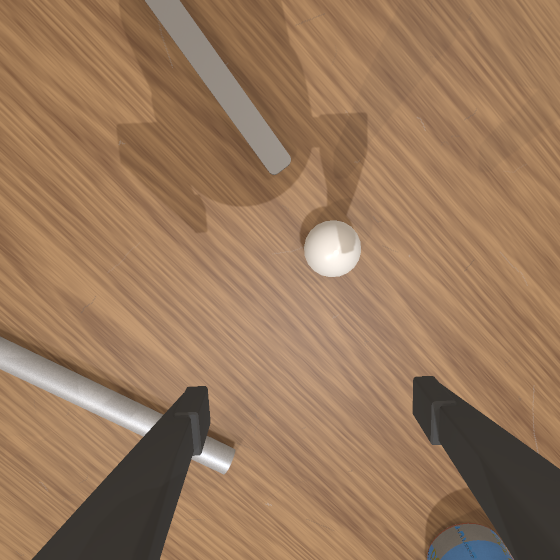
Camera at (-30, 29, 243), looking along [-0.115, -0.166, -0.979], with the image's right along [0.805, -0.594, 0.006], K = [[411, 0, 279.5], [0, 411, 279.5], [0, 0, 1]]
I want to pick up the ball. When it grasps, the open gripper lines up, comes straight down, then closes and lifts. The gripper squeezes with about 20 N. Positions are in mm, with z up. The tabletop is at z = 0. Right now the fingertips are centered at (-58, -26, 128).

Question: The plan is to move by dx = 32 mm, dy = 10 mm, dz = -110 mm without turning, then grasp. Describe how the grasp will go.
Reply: It's held firmly, and lifts cleanly.
